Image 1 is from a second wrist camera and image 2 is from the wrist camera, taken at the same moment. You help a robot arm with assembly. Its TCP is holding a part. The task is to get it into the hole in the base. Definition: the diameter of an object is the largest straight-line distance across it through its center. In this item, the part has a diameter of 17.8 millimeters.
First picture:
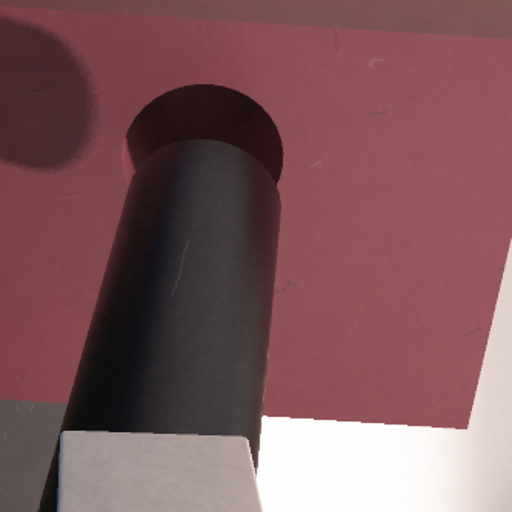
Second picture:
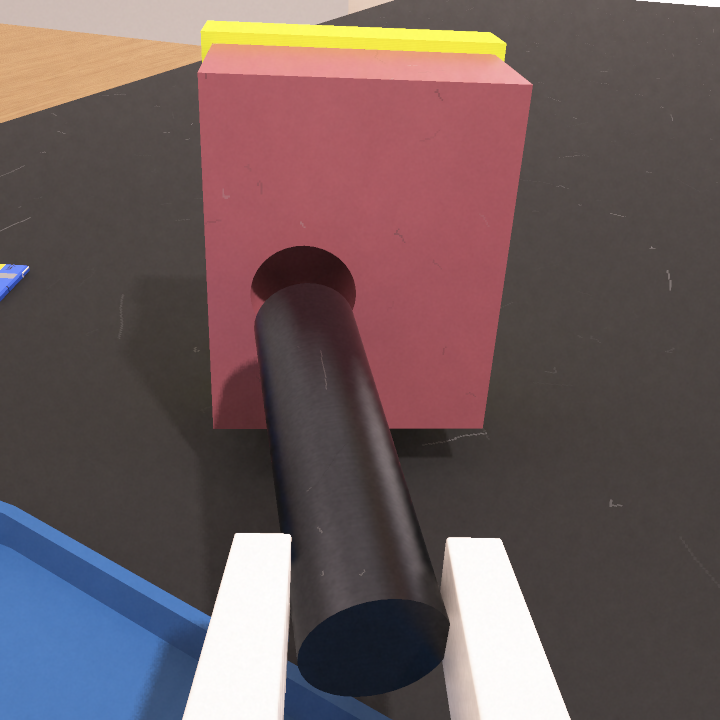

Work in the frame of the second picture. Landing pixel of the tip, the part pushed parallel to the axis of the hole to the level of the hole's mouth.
[303, 295]
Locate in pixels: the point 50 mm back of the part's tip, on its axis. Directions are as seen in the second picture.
[351, 540]
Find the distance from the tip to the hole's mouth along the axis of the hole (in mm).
12.9 mm
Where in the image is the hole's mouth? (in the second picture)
[303, 295]
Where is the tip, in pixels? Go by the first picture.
[203, 206]
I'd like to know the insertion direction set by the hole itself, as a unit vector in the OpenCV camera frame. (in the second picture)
[-0.07, -0.49, 0.87]
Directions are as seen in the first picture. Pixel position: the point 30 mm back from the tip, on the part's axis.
[172, 372]
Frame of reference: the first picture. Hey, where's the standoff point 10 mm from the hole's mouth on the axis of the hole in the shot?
[203, 195]
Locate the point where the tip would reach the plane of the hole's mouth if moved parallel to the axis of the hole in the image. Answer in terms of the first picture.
[201, 159]
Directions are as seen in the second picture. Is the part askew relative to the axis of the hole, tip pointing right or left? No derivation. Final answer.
Left
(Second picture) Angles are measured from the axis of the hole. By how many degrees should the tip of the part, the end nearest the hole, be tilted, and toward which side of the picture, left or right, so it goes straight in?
6° to the right
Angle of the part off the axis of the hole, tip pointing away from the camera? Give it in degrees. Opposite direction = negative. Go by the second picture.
-7
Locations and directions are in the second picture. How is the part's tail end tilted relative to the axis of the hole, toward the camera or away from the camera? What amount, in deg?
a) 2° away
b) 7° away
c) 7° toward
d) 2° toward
b
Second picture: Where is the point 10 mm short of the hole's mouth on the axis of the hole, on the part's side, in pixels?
[304, 318]
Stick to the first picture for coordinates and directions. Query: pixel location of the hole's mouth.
[202, 159]
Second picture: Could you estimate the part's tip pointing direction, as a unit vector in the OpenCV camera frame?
[-0.17, -0.58, 0.80]
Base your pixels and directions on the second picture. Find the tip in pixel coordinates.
[304, 326]
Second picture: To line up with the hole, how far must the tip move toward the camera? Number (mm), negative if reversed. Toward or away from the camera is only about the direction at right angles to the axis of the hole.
0.1
